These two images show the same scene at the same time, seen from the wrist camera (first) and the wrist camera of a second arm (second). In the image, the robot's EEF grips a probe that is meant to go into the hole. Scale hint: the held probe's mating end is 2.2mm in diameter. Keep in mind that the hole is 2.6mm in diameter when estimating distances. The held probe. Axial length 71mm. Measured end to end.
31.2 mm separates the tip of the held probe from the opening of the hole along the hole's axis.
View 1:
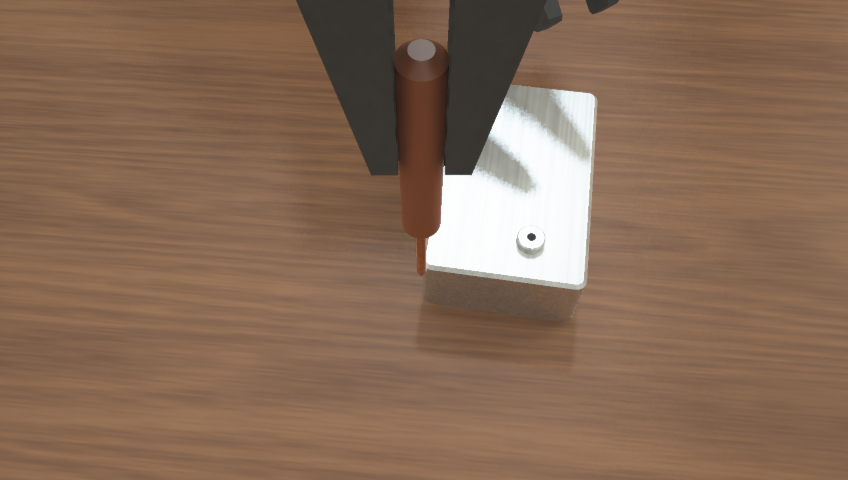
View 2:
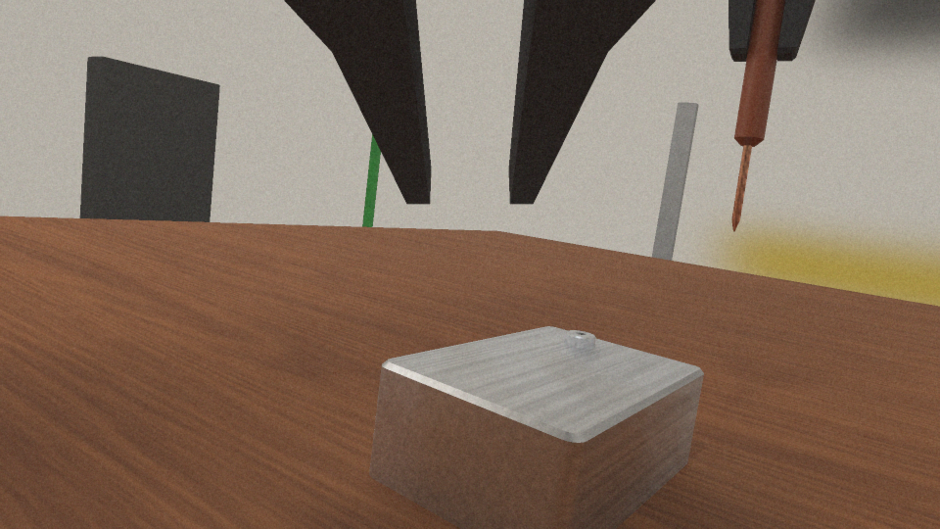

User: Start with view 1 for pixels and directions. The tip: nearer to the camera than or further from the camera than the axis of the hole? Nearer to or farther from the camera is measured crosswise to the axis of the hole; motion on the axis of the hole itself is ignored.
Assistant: Nearer
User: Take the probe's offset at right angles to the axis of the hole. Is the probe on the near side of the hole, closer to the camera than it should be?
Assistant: Yes
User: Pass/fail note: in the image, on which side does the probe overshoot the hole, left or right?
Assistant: Left
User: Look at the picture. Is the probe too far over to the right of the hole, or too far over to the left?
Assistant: left
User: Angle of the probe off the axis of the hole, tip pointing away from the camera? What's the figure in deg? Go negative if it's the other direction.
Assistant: 1
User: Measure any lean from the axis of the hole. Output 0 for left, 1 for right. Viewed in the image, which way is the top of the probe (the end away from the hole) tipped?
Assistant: 1
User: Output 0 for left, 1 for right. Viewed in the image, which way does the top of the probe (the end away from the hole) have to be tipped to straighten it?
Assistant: 0
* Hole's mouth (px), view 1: (531, 236)
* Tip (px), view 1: (421, 275)
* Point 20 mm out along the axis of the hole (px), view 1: (540, 198)
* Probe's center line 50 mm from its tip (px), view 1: (421, 144)
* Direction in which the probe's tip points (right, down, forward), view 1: [0.00, 0.45, 0.89]
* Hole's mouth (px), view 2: (581, 333)
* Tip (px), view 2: (733, 231)
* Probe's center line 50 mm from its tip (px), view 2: (764, 43)
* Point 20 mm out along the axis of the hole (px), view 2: (592, 258)
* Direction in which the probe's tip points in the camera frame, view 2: [-0.12, 0.99, 0.09]
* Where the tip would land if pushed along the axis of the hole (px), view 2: (713, 343)
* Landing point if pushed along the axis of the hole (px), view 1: (424, 328)
